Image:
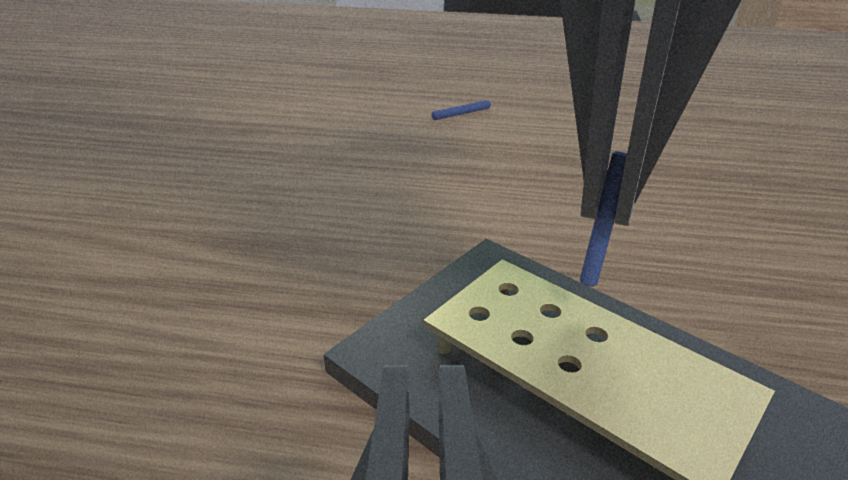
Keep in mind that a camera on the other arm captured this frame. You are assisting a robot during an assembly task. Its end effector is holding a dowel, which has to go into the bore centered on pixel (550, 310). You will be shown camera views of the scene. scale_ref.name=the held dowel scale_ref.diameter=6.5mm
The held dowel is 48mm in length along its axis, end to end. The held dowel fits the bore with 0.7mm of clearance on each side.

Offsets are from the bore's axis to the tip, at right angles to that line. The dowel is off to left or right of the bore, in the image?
Right
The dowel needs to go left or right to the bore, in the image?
Left
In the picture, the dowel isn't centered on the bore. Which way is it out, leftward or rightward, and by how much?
Rightward, 11 mm
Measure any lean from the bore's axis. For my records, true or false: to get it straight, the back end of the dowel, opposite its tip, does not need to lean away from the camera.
True
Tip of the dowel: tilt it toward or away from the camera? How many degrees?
Away, 23°
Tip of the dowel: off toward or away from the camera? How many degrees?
Toward, 23°
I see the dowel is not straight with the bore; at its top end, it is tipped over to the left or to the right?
It is tipped to the right.
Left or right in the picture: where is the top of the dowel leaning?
Right
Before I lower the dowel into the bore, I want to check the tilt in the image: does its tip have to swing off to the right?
Yes
